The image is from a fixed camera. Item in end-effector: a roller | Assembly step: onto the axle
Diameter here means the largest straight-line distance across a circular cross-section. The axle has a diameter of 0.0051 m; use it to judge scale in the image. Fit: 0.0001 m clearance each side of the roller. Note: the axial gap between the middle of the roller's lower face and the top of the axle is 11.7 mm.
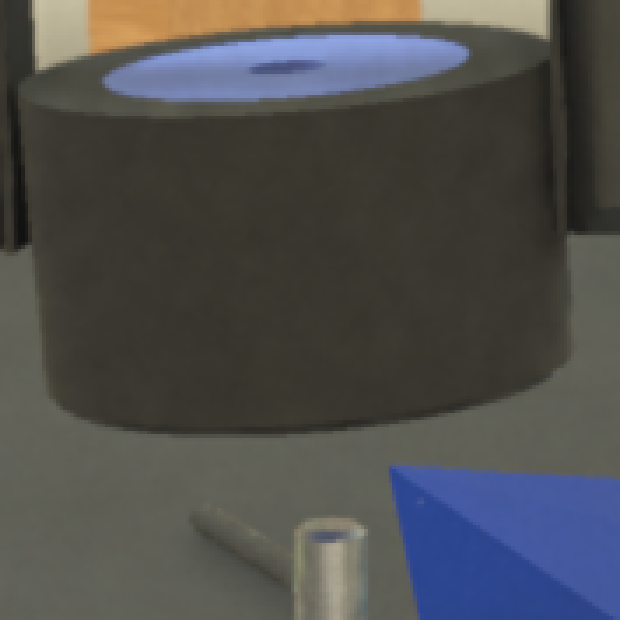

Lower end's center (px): (312, 376)
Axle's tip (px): (329, 524)
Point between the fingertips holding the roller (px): (296, 237)
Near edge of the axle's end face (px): (330, 531)
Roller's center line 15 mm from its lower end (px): (294, 158)
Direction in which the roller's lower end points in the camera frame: [0.06, 0.97, 0.22]
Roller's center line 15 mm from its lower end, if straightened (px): (306, 158)
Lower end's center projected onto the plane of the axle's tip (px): (316, 542)
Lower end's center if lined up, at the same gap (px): (325, 359)
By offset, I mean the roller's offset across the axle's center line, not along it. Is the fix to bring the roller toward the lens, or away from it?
Away from the lens, 4.9 mm.
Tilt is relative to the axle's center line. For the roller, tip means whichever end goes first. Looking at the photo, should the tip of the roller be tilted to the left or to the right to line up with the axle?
To the left.
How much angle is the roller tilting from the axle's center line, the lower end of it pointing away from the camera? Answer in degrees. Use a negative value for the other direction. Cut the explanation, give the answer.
-1
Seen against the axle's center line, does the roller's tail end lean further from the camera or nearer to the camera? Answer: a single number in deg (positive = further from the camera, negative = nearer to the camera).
+1
